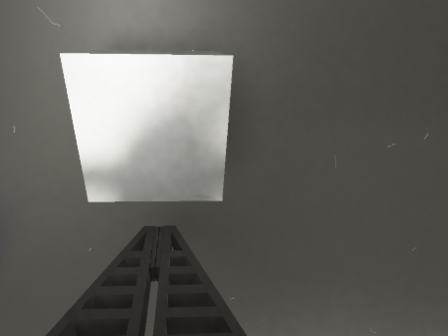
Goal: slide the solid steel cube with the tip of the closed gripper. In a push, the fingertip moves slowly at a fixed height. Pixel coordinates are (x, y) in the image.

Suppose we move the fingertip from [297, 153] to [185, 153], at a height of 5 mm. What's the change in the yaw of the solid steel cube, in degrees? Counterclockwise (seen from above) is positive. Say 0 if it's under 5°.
-44

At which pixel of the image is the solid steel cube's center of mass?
[158, 118]

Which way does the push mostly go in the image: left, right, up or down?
left
